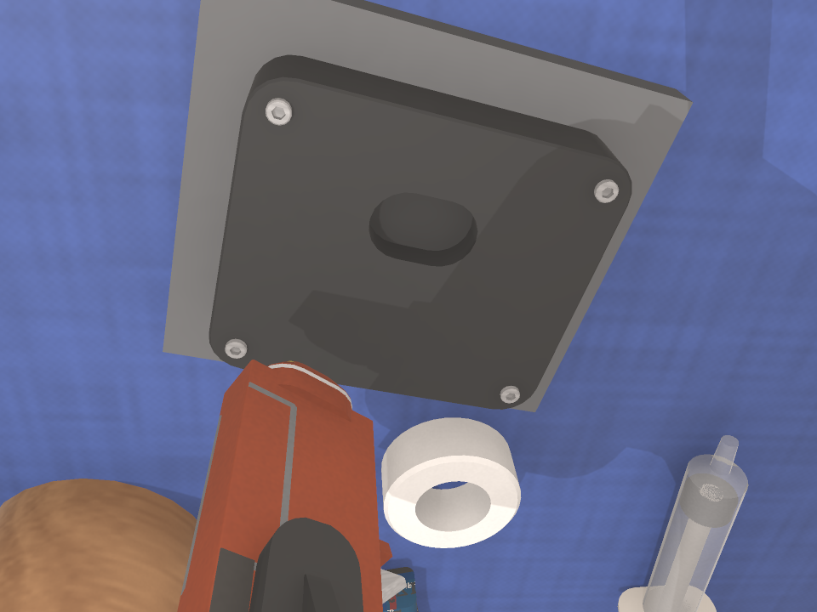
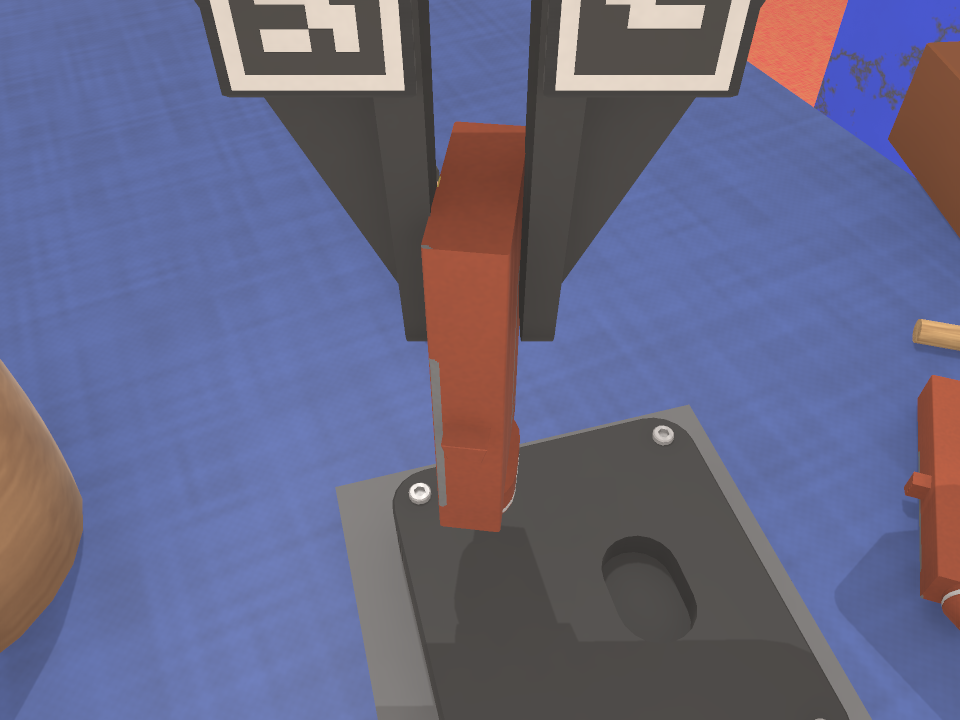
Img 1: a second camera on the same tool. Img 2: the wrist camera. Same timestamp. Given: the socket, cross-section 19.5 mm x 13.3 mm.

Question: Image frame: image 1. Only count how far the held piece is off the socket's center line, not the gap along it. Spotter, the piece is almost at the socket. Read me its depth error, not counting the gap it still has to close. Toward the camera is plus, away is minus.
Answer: -19.3 mm

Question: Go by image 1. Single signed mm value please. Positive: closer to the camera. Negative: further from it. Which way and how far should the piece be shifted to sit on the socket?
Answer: 19.3

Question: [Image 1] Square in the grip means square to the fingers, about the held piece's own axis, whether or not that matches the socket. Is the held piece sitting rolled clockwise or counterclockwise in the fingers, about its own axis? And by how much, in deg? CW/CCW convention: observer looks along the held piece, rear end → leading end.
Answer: 7 deg clockwise

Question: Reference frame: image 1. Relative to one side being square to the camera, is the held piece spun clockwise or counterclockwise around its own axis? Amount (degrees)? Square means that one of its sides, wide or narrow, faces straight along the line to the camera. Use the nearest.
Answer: 30 deg clockwise

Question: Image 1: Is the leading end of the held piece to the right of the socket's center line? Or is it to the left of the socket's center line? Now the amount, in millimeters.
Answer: 22.0 mm left

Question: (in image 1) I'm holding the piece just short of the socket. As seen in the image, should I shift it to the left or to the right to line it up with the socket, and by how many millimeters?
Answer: To the right, 22.0 mm

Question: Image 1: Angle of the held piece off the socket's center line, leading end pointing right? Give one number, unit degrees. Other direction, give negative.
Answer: 0

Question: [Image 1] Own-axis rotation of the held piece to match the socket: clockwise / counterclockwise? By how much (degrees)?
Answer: 22 deg counterclockwise

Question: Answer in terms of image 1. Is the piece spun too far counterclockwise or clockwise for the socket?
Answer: Clockwise
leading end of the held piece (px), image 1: (302, 385)
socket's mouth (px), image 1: (423, 230)
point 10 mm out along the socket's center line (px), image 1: (429, 259)
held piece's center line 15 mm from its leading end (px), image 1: (297, 449)
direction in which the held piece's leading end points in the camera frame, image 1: [-0.08, -0.55, 0.83]
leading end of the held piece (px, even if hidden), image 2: (479, 484)
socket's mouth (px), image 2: (648, 587)
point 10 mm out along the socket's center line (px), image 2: (657, 557)
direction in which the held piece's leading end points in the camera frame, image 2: [0.00, 0.68, 0.74]
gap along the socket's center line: 17.6 mm
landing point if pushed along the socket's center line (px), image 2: (481, 540)
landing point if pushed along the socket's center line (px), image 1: (306, 324)
